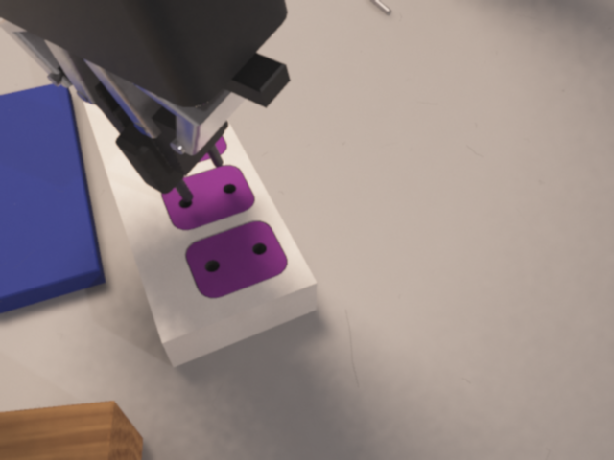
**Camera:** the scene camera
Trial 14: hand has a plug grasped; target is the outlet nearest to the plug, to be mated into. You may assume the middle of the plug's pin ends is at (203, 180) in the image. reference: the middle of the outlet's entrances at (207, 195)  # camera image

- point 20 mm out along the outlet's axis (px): (200, 161)
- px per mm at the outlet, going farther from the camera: 1.8
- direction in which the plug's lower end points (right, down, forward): [0.17, 0.49, 0.86]
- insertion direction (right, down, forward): [0.00, 0.61, 0.80]
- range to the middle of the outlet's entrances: 23.3 cm
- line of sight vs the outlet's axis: 41.9 degrees
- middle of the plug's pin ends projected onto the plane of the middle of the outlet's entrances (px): (207, 195)

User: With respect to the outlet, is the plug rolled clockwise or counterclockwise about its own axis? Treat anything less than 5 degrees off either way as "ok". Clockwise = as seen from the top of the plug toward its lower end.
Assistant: counterclockwise

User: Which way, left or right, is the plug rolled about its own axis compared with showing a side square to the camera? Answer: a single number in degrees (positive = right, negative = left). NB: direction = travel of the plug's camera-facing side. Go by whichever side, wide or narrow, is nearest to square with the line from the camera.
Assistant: +24.7

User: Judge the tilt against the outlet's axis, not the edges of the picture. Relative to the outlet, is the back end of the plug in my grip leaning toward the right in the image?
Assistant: No

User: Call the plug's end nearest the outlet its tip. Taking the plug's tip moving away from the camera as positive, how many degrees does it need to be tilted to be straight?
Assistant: -5.0°

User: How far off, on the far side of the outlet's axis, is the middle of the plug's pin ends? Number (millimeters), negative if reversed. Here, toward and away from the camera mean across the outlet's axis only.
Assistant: +0.4
